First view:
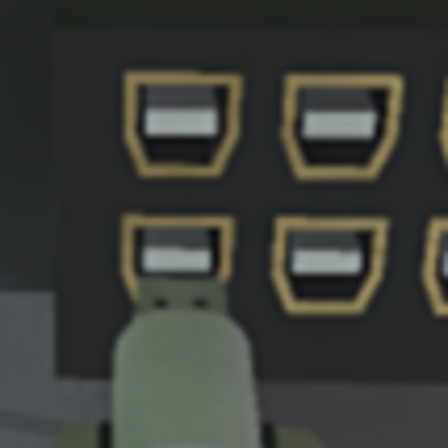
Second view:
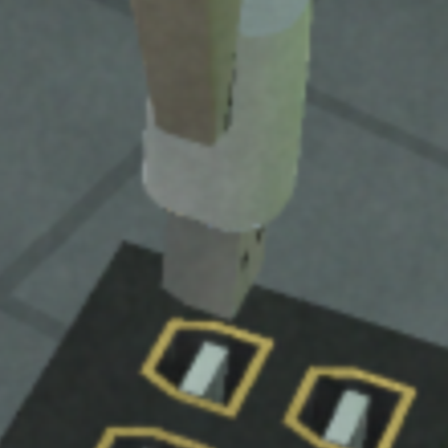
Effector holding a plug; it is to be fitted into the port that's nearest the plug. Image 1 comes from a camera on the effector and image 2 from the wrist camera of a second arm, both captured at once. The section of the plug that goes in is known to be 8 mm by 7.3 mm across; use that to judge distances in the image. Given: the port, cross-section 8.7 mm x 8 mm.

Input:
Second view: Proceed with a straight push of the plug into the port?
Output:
Yes. It's lined up and straight, so guide it straight in.
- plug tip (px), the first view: (178, 312)
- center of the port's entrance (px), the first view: (176, 263)
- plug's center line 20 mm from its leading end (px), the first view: (183, 420)
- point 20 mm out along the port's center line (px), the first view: (181, 359)
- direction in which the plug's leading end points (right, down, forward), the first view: [0.03, -0.53, 0.85]
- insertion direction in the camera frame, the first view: [0.03, -0.53, 0.85]
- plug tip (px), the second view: (210, 281)
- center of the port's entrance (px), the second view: (204, 362)
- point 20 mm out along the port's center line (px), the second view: (218, 204)
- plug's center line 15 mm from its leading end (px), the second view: (220, 158)
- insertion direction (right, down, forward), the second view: [-0.04, 0.82, 0.57]
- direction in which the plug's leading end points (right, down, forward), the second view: [-0.04, 0.82, 0.57]
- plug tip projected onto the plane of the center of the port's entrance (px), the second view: (203, 361)
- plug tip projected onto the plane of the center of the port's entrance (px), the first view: (175, 265)
